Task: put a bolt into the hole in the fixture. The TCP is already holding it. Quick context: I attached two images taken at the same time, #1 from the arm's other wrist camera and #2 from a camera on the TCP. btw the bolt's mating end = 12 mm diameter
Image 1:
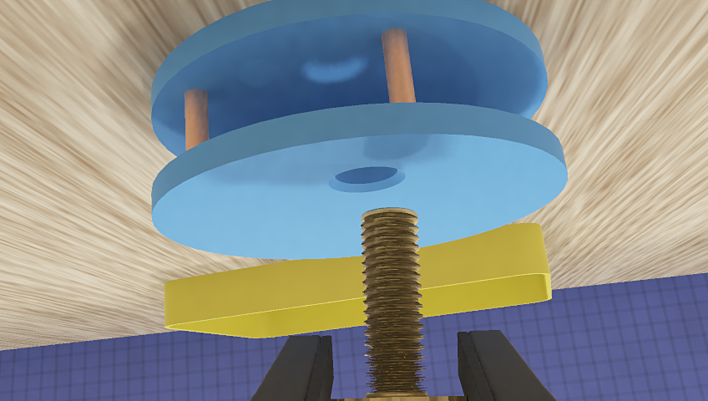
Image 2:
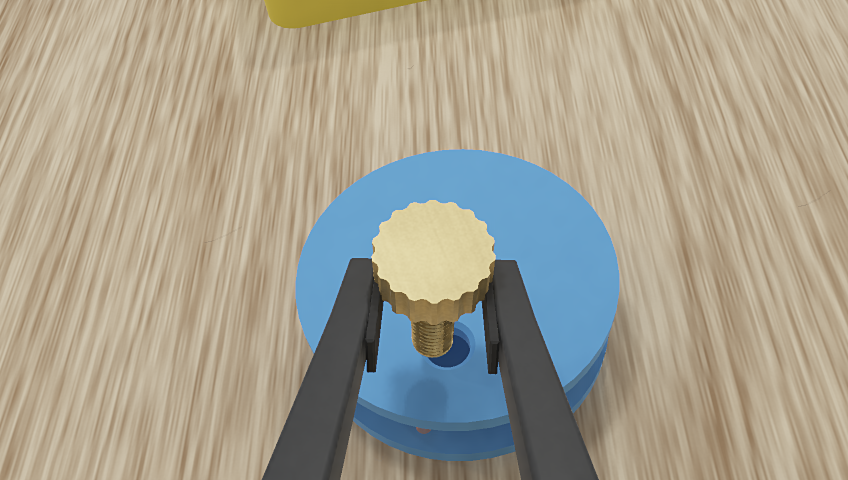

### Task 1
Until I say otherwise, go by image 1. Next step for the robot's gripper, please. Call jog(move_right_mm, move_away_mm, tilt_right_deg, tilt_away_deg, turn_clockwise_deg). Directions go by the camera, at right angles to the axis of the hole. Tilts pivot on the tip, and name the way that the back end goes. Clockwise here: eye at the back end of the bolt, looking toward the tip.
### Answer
jog(-3.7, 3.0, 4, 1, 0)

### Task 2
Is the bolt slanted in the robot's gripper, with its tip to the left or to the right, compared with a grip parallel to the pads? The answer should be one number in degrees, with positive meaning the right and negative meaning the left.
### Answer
0.0
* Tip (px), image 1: (389, 214)
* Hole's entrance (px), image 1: (367, 180)
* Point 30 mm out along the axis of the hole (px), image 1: (382, 323)
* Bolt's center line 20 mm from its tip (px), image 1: (393, 314)
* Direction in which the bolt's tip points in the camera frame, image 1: [-0.02, -0.95, 0.30]
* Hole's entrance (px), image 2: (447, 344)
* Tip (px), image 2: (432, 339)
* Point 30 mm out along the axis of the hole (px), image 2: (441, 290)
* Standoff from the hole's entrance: 8.9 mm
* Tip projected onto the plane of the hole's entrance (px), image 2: (434, 354)
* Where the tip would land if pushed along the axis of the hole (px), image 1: (384, 173)

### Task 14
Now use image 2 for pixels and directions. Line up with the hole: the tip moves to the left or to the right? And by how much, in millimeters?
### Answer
Right, 4.0 mm

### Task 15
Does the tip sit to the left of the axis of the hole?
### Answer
Yes
